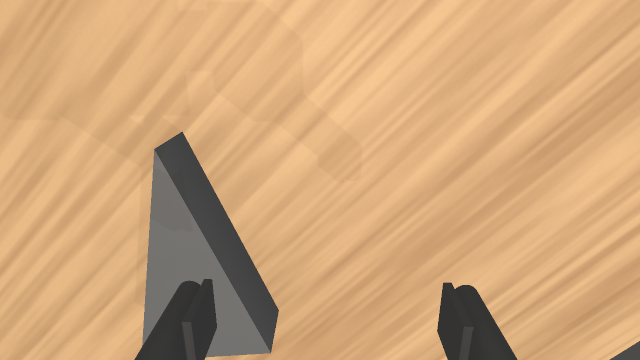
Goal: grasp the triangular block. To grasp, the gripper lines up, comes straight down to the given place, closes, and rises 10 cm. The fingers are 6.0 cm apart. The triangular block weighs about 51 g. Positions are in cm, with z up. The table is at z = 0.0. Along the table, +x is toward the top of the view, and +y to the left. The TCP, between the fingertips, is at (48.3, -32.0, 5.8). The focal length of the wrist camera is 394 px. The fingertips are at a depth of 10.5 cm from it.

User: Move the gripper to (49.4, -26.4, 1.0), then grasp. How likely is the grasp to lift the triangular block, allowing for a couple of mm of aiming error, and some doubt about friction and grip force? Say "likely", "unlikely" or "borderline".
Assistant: likely
